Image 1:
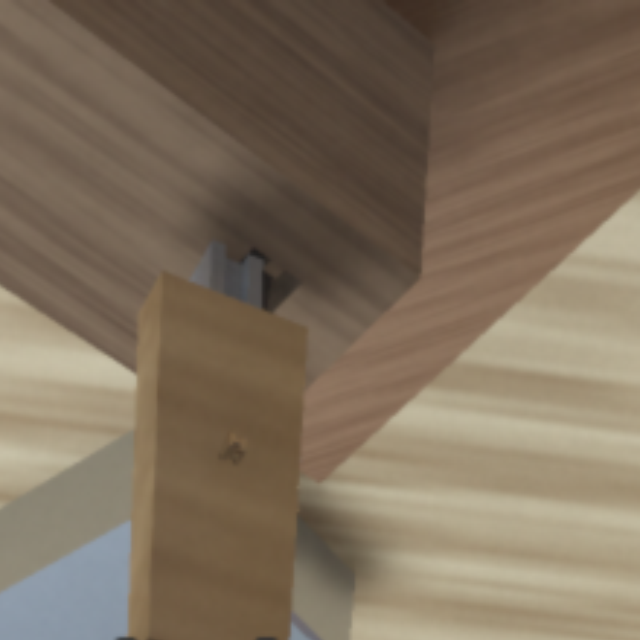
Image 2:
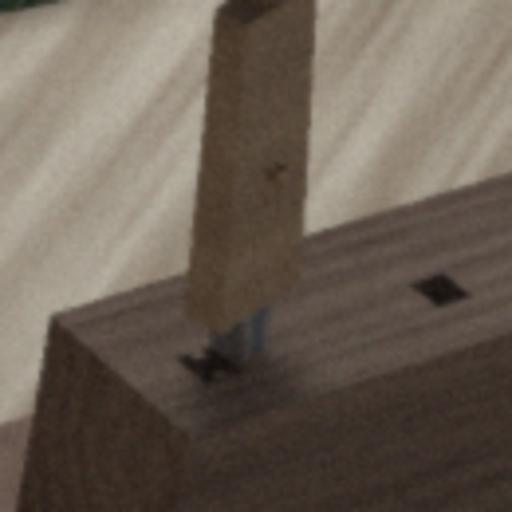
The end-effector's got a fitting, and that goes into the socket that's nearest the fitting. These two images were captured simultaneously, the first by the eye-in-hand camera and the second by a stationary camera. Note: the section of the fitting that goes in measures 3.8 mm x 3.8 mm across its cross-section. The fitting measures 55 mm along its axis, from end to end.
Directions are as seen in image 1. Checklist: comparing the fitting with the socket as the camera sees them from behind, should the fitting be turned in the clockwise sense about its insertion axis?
Yes

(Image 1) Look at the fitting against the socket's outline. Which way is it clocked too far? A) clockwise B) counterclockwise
B

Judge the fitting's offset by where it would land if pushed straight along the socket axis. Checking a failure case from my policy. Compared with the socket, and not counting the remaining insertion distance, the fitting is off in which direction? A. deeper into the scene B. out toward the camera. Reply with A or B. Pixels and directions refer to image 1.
B

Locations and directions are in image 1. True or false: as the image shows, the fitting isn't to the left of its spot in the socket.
False

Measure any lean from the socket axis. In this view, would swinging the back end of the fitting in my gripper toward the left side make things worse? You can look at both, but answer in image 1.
No

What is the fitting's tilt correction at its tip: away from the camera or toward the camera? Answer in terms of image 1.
The tip needs 5° away from the camera.

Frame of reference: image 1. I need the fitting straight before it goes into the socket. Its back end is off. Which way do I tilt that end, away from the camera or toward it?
Toward the camera.
